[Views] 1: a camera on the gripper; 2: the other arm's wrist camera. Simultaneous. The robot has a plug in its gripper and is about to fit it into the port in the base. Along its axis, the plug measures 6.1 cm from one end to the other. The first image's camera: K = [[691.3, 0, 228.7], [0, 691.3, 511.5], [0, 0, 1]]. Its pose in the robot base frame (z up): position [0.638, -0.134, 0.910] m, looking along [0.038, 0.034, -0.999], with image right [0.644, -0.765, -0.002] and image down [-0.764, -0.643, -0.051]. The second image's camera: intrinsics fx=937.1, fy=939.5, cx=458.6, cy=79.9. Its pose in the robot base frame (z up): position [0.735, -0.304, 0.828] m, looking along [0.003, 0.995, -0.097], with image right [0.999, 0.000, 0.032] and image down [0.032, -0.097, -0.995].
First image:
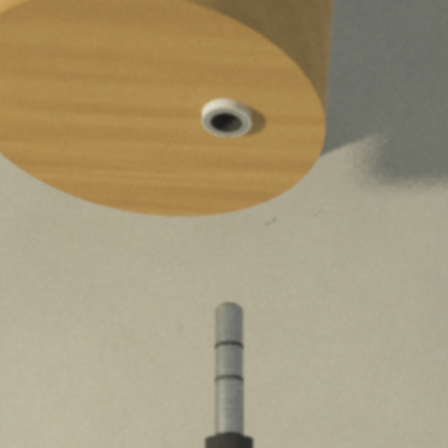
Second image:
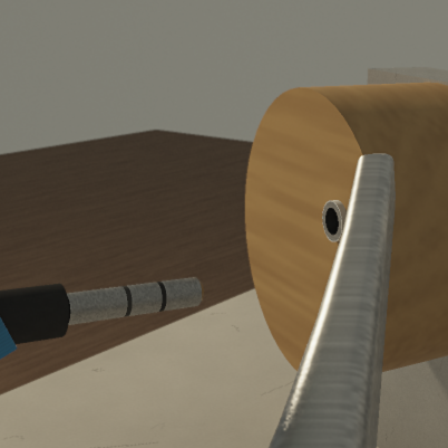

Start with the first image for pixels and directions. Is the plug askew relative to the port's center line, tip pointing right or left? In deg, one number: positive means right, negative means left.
-3.7
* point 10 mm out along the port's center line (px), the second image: (295, 226)
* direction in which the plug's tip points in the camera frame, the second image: [0.76, 0.02, 0.65]
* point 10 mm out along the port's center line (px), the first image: (223, 169)
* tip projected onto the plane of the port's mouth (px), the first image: (239, 153)
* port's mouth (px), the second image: (332, 221)
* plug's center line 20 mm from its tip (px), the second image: (109, 303)
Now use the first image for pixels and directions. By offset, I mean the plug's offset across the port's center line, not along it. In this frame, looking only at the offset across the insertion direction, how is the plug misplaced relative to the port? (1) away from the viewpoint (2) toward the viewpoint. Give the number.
1
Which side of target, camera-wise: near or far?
Far.
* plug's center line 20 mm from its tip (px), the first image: (229, 394)
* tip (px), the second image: (199, 291)
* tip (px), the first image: (229, 306)
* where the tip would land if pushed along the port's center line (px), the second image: (336, 267)
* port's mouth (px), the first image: (226, 122)
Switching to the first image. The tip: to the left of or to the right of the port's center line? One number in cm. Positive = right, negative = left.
0.33
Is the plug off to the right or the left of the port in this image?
The right
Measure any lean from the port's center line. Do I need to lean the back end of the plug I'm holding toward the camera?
No.
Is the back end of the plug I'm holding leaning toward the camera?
Yes.
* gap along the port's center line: 3.48 cm
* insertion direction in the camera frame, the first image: [0.07, -1.00, 0.05]
